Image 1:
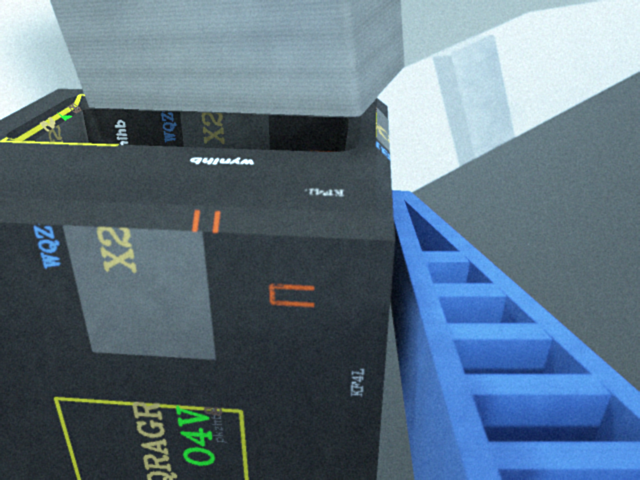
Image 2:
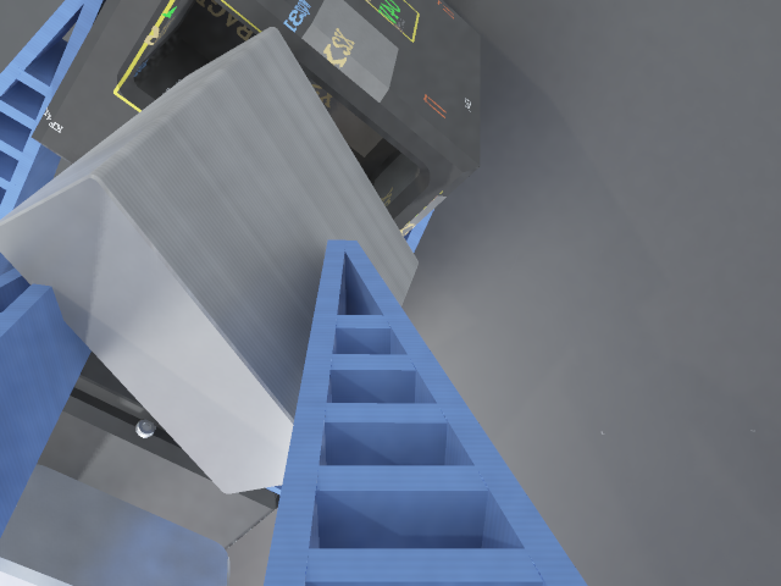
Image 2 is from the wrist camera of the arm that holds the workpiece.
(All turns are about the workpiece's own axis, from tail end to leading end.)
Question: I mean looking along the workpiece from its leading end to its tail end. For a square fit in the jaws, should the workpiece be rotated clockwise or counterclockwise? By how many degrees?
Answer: 31° counterclockwise
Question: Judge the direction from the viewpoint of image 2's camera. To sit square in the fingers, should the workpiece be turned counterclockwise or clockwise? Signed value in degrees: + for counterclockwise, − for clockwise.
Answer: -31
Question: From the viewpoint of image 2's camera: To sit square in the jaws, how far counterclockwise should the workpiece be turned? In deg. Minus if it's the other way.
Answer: -31
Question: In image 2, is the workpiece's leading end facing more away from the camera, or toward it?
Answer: Away
